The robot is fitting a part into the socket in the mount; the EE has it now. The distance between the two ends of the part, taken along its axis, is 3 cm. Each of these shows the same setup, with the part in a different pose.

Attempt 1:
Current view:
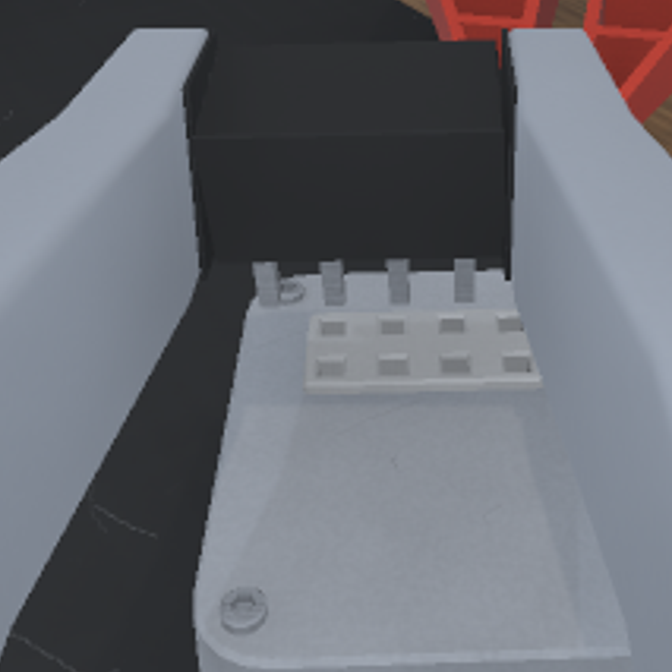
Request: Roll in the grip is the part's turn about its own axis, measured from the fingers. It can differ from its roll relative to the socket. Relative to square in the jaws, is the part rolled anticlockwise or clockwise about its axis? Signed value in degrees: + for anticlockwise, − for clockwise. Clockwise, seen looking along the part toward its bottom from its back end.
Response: 0.2
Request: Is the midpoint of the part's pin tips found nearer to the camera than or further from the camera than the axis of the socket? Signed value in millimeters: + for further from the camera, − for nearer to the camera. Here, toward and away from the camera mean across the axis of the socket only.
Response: 0

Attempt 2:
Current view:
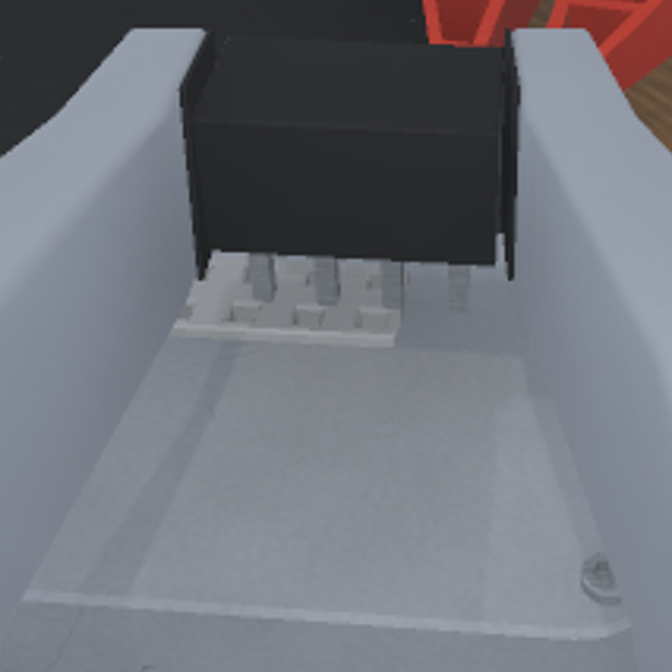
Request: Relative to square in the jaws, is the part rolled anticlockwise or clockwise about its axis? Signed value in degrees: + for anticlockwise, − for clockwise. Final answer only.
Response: -5.2

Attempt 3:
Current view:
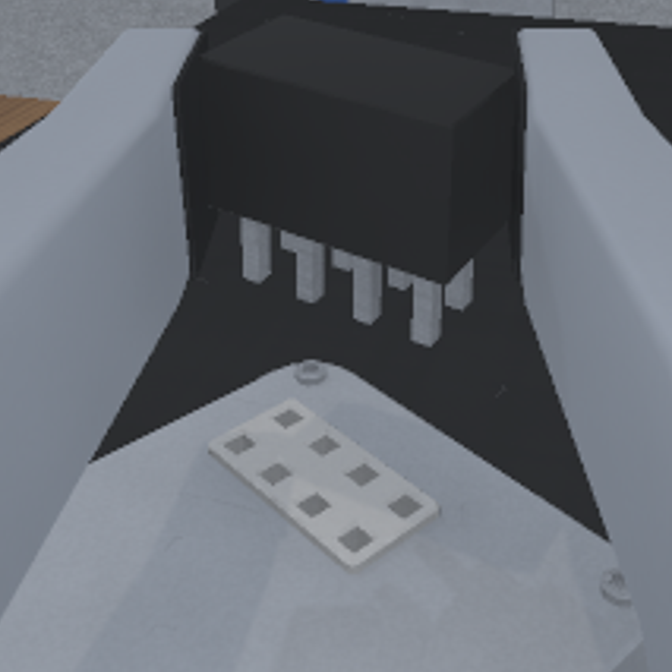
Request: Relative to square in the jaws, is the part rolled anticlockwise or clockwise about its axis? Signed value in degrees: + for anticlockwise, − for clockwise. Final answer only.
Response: -28.5
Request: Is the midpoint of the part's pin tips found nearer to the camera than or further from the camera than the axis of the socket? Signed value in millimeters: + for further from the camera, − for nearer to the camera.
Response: 0
